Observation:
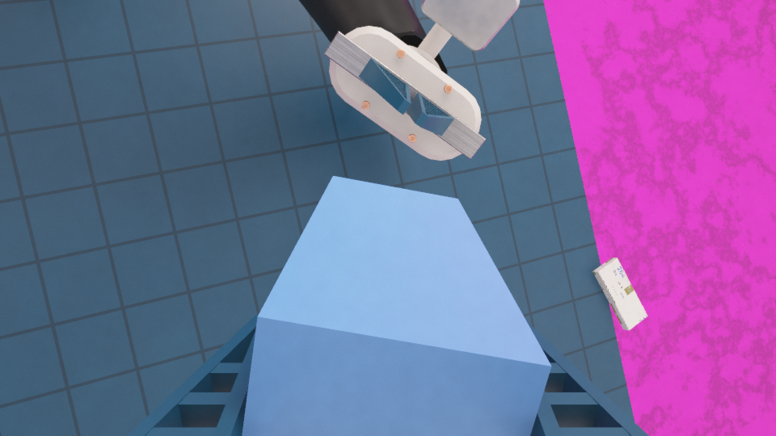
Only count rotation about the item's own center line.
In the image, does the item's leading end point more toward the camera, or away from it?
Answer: Away
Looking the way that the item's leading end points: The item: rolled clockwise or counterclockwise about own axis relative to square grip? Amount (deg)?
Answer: Clockwise, 11°
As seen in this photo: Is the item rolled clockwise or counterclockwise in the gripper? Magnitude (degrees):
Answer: Clockwise, 11°
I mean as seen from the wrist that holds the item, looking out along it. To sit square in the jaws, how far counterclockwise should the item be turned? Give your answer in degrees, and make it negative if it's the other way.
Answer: 11
